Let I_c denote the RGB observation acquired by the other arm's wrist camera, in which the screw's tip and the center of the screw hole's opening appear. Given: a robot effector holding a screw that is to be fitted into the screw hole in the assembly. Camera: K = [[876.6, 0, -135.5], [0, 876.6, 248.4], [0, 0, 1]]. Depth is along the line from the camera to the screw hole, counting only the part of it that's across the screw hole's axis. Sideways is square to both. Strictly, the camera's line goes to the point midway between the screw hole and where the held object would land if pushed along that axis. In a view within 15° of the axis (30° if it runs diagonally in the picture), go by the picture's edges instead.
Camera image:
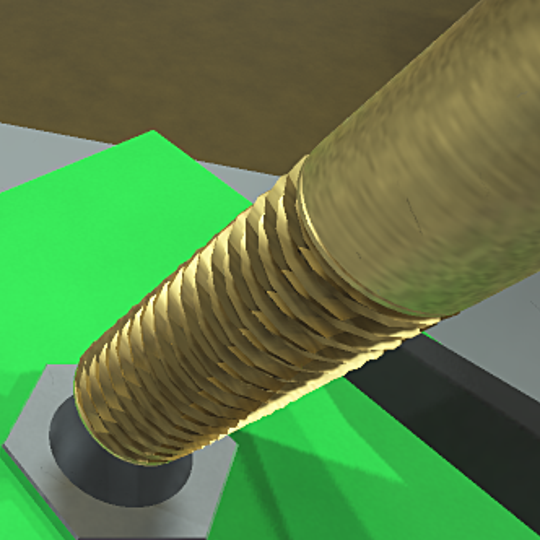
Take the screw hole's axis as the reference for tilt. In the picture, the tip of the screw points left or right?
left
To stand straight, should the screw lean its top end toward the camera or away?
away
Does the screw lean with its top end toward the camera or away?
toward
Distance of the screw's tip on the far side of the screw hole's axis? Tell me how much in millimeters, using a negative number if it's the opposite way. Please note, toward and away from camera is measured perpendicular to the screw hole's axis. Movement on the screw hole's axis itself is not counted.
0.0
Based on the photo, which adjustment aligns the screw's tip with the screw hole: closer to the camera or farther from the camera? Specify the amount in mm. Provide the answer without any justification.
0.0 mm
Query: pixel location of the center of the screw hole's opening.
[120, 443]
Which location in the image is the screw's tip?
[134, 400]
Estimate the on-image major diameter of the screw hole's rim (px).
149
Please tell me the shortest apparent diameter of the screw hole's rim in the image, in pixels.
114
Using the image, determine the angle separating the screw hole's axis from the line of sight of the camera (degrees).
36
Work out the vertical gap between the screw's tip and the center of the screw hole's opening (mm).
11.2
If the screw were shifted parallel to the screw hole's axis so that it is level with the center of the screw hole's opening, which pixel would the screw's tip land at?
[120, 443]
